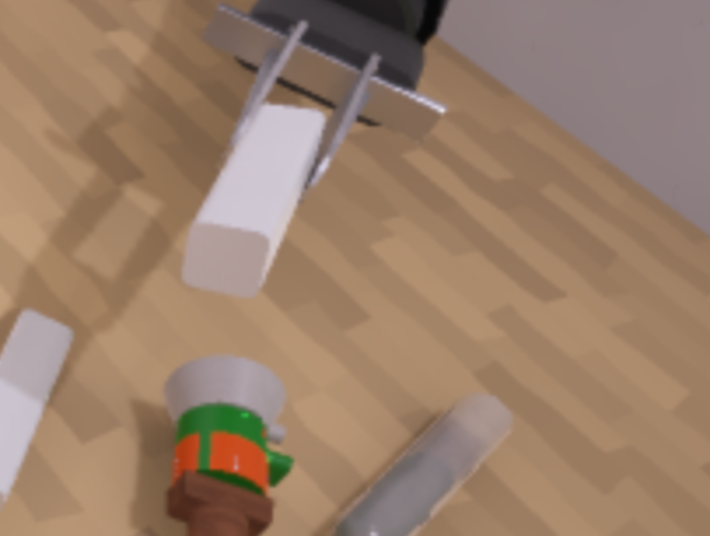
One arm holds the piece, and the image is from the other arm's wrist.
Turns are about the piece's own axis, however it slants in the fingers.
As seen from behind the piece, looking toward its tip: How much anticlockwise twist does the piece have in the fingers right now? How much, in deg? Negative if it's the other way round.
-19
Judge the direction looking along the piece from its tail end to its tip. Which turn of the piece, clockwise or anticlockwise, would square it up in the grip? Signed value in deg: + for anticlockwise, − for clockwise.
19
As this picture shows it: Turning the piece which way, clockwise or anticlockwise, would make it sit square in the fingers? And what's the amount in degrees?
Clockwise, 19°
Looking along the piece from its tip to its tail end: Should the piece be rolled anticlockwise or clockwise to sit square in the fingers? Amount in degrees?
Clockwise, 19°
